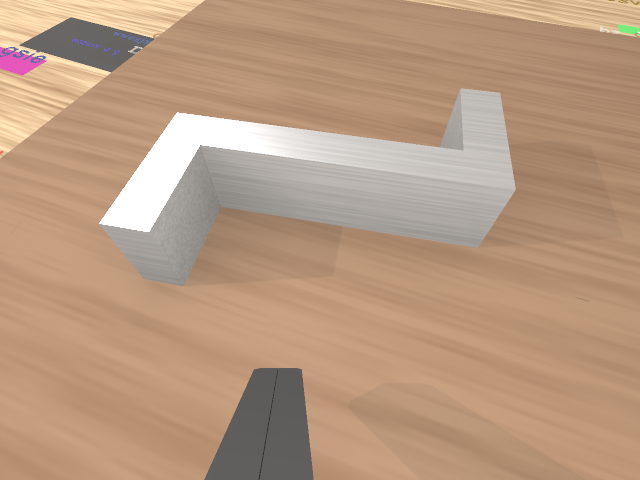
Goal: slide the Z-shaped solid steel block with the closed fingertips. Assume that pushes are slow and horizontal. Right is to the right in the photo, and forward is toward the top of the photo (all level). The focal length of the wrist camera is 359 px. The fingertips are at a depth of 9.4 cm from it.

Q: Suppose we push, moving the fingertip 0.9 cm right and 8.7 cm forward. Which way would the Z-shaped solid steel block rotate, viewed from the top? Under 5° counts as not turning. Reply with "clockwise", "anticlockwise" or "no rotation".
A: clockwise

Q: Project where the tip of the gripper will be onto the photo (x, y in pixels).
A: [315, 155]

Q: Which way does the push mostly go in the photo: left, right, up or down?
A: up
